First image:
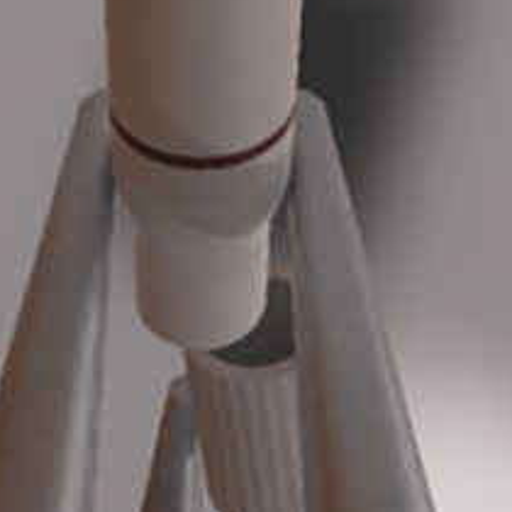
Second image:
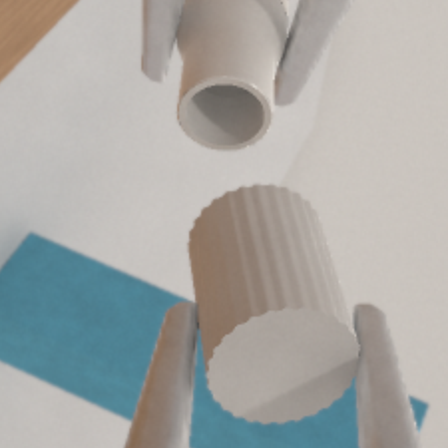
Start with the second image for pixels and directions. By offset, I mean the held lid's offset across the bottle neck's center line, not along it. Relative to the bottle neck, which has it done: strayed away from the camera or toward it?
away
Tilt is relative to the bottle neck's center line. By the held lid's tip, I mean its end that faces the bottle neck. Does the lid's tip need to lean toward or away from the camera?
It needs to lean toward the camera.
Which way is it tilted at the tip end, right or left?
left
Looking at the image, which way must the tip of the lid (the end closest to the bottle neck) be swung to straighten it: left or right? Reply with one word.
right
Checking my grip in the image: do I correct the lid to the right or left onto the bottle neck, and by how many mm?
Left, 5.3 mm
